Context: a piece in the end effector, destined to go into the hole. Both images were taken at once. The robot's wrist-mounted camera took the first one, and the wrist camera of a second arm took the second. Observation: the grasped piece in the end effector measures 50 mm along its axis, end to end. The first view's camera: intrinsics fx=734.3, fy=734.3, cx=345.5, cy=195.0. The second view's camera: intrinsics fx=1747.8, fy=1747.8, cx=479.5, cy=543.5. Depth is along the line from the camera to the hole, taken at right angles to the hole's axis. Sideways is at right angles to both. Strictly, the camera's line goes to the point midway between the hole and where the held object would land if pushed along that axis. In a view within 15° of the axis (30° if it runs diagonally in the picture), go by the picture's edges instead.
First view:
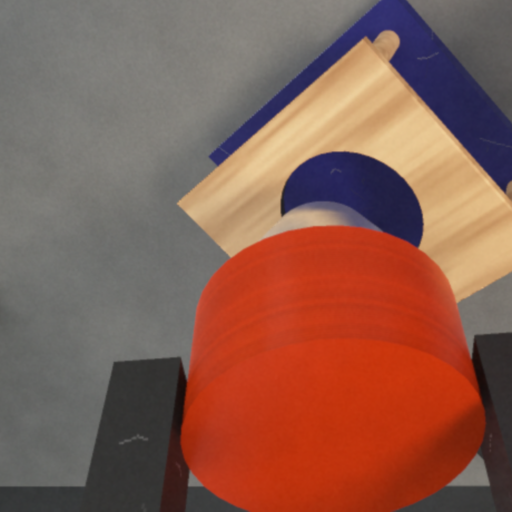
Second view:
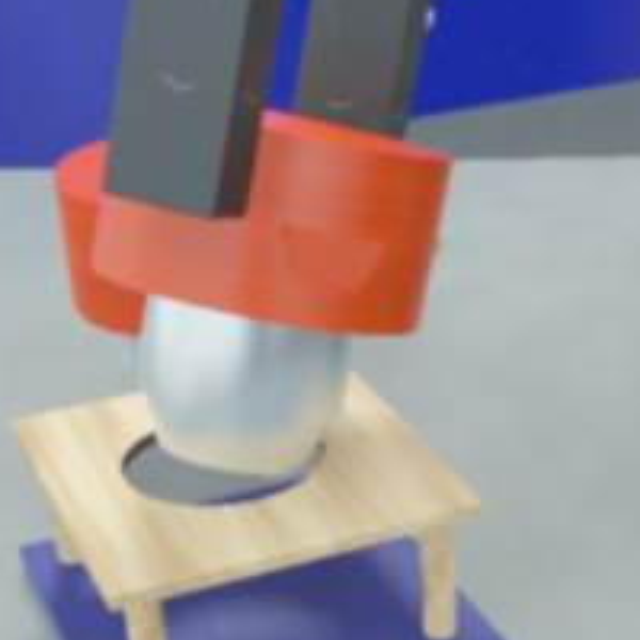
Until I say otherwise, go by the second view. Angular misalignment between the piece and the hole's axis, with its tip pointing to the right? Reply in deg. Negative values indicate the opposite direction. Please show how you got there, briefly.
Tip at (229, 453)
30 mm back along its center line: (264, 257)
If it were straight, that would be at (208, 266)
The difference has a component of 57.3 px to the right
At about 6.97 px/mm, that's 57.3 / 6.97 = 8.2 mm
Its rear end leans asin(8.2 / 30) = 16° that way, so its tip points to the left
Answer: -16

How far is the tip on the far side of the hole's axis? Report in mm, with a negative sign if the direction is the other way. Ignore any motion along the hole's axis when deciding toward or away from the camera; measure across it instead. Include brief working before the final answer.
The second view: tip at (229, 453), hole at (223, 456)
The first view: tip at (321, 240), hole at (350, 218)
Let g be the gap along the axis, d the offset away from the second view's camera, and s the offset to the right in the second view
s ≈ 1.0 mm
In the second view it looks 0.4 mm out along the axis: 0.89 g + 0.46 d = 0.4
In the first view it looks 7.0 mm out along the axis: 0.56 g - 0.64 d + 0.52 s = 7.0
Solving: g = 3.9 mm, d = -6.7 mm
Answer: -6.7

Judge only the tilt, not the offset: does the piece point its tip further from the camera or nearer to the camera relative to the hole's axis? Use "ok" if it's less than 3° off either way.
Nearer
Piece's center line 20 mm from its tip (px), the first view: (326, 307)
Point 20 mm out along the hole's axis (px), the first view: (323, 270)
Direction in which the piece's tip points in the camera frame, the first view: [-0.07, -0.60, 0.79]
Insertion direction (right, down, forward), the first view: [0.26, -0.48, 0.84]
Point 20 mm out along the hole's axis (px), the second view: (209, 338)
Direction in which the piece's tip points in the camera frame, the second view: [-0.21, 0.94, 0.25]
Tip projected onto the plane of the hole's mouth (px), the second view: (232, 476)
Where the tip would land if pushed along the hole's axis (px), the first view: (326, 230)

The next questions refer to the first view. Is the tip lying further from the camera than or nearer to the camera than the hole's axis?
Further

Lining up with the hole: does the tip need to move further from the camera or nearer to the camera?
Nearer
